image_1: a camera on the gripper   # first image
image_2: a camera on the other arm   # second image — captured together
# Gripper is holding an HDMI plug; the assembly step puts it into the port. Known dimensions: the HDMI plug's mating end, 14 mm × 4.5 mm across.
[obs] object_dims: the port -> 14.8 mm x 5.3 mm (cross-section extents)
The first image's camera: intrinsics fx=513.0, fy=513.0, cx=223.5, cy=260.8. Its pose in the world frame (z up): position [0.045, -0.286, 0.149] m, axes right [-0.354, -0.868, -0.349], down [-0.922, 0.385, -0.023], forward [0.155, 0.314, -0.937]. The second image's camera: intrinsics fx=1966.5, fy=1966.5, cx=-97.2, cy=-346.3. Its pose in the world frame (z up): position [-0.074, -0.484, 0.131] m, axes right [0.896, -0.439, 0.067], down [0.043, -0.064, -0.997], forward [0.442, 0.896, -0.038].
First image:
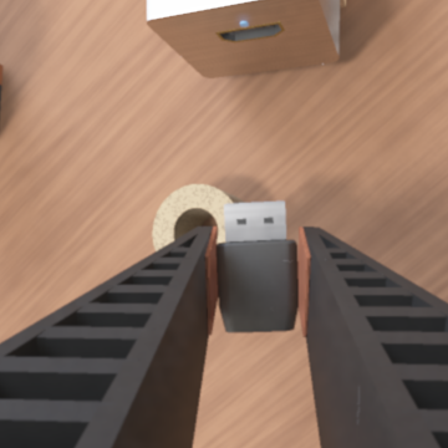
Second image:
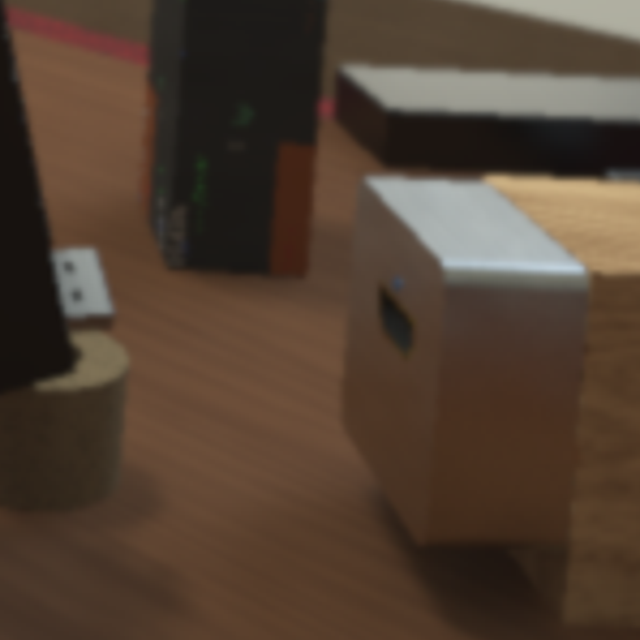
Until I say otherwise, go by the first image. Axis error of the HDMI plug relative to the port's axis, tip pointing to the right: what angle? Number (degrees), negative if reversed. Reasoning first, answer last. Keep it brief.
Tip at (254, 202)
20 mm back along its center line: (257, 287)
If it were straight, that would be at (253, 288)
The difference has a component of 4.5 px to the right
At about 4.28 px/mm, that's 4.5 / 4.28 = 1.1 mm
Its back end leans asin(1.1 / 20) = 3° that way, so its tip points to the left
Final answer: -3
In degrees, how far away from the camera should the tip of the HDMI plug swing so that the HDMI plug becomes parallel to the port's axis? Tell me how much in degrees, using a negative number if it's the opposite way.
6
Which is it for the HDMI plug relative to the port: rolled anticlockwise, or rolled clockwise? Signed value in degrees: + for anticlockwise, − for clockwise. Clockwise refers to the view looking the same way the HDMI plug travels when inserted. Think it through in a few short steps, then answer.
Across its tip, its midline runs from (224, 204) to (284, 201)
Matched to the port, that would run from (226, 204) to (283, 200)
So it's rolled about 17° clockwise
Final answer: -17
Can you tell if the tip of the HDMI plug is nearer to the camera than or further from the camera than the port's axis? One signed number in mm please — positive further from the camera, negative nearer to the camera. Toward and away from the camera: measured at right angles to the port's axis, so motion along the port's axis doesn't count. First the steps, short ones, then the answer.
The first image: tip at (254, 202), port at (251, 33)
The second image: tip at (104, 293), port at (395, 322)
Let g be the gap along the axis, d the offset away from the first image's camera, and s the offset to the right in the first image
s ≈ 1.1 mm
In the first image it looks 36.1 mm out along the axis: 0.91 g + 0.42 d = 36.1
In the second image it looks -2.1 mm across the axis (down is positive): 0.79 d + 0.61 s = -2.1
Solving: g = 41.3 mm, d = -3.5 mm
Final answer: -3.5
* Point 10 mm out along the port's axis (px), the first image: (250, 74)
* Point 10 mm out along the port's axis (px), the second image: (324, 319)
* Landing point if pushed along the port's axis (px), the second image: (401, 306)
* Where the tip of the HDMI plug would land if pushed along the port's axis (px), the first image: (255, 26)
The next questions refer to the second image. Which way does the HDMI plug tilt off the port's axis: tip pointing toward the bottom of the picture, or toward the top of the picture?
Up
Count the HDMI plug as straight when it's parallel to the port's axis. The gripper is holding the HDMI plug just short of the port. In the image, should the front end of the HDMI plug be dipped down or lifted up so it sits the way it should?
down
